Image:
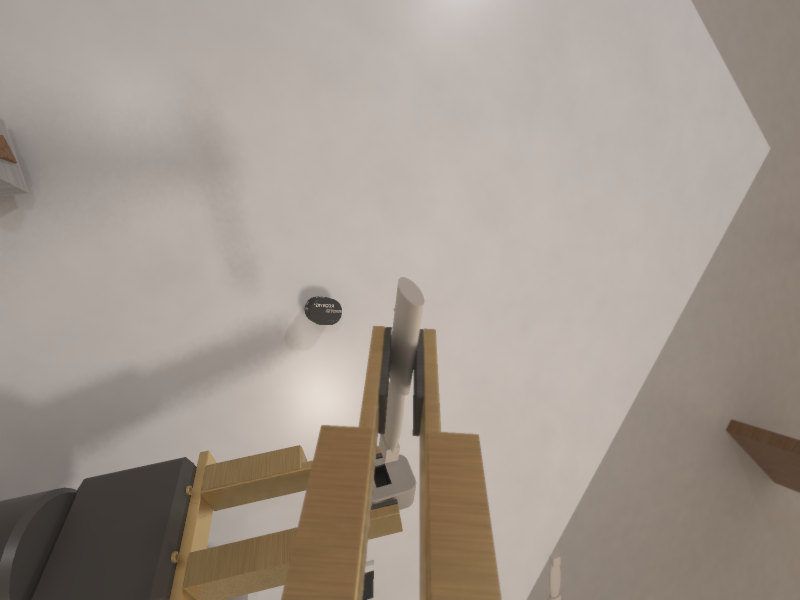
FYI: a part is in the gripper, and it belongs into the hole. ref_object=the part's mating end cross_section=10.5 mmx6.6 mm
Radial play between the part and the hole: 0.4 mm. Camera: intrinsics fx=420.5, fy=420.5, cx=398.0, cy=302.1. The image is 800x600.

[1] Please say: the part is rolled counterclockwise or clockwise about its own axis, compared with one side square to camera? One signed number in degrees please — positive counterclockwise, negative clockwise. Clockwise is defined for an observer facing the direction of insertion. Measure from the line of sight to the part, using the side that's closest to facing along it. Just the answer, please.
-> 24.4
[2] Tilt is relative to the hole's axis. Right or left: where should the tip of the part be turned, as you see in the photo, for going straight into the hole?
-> right
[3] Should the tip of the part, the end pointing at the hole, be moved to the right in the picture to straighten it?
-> Yes
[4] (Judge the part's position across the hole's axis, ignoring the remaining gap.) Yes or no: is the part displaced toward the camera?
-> Yes
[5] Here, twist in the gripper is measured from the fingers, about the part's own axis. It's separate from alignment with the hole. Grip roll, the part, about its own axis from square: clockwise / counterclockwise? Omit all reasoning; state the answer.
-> counterclockwise
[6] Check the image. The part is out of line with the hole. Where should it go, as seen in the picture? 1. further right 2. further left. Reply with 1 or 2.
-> 2
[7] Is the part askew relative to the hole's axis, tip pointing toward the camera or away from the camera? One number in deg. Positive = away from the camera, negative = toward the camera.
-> -0.8
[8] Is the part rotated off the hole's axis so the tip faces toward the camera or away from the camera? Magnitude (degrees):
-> toward, 0.8 degrees
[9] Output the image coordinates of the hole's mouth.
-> x=380, y=475
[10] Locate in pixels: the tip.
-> x=388, y=453
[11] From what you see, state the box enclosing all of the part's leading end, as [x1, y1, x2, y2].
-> [379, 443, 397, 463]
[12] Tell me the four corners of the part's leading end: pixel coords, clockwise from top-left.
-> x=379, y=446, x=391, y=443, x=397, y=460, x=385, y=463
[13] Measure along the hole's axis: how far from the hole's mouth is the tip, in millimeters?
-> 26.3 mm
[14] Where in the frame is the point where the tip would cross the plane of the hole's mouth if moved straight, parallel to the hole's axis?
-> x=385, y=483
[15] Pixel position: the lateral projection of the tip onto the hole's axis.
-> x=383, y=445
